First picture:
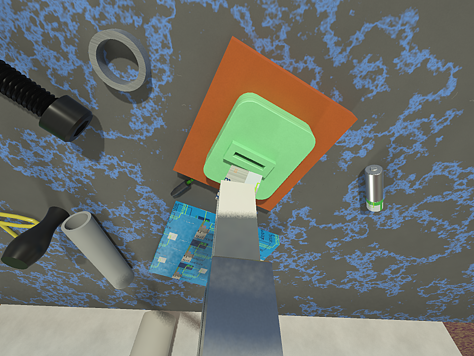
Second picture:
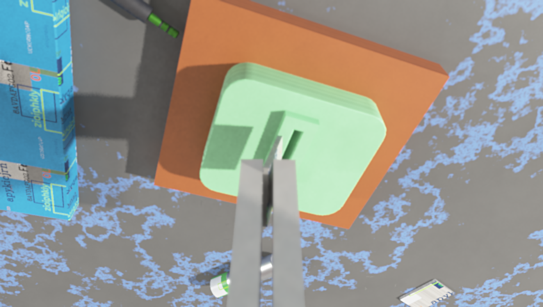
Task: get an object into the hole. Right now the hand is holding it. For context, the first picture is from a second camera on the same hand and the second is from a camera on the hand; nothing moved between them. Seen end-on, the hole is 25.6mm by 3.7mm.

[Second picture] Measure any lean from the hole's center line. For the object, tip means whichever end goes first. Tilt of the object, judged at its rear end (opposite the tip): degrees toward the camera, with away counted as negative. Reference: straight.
15°
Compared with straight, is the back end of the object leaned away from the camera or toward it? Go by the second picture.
Toward the camera
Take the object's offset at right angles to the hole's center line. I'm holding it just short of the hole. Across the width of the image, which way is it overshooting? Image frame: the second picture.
To the left.
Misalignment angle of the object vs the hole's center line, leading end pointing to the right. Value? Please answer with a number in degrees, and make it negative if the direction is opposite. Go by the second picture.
10
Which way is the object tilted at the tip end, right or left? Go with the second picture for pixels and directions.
Right
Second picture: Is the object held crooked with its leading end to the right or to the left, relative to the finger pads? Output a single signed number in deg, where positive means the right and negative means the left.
10
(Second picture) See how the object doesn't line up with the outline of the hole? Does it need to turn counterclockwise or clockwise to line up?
clockwise
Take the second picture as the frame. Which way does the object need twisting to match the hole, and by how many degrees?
Clockwise, 18°
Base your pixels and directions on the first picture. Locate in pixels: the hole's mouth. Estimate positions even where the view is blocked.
(249, 161)
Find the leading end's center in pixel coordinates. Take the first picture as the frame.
(246, 171)
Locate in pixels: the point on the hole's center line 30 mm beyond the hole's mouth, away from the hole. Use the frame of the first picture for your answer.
(249, 188)
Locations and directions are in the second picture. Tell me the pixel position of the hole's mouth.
(287, 154)
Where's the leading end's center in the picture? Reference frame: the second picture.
(279, 161)
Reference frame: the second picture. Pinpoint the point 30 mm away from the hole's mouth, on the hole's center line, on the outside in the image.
(291, 201)
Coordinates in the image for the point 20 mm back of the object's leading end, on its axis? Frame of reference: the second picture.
(270, 183)
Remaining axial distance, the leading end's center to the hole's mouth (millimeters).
7 mm
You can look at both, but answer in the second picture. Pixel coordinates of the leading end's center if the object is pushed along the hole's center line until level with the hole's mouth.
(278, 152)
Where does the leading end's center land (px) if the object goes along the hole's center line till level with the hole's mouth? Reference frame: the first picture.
(247, 165)
